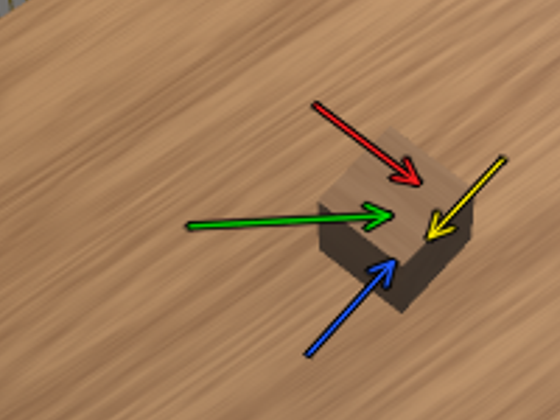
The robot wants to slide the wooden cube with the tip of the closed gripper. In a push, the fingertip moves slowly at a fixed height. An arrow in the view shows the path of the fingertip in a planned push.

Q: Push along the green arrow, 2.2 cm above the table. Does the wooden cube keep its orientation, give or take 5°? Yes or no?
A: Yes
